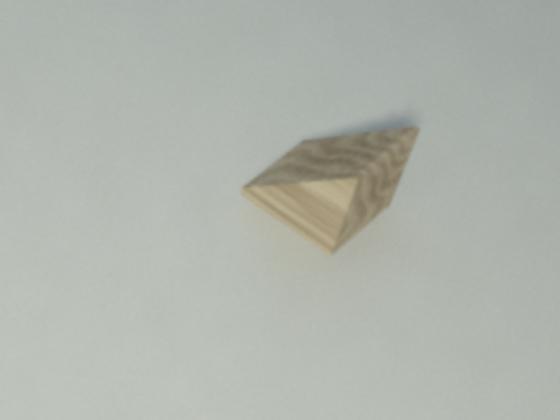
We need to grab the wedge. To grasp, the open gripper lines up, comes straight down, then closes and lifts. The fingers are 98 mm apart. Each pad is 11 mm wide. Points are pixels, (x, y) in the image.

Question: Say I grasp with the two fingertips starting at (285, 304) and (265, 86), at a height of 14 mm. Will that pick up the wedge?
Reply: No
